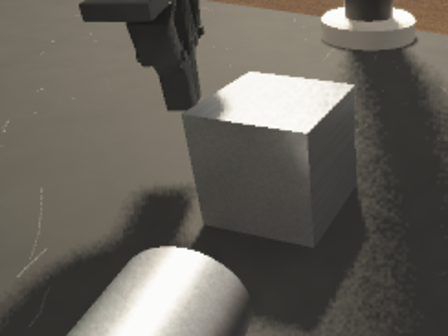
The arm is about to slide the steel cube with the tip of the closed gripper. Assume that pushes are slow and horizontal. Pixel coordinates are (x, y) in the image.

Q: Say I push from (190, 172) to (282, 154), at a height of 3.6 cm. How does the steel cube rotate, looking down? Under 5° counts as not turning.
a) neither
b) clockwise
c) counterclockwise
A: c
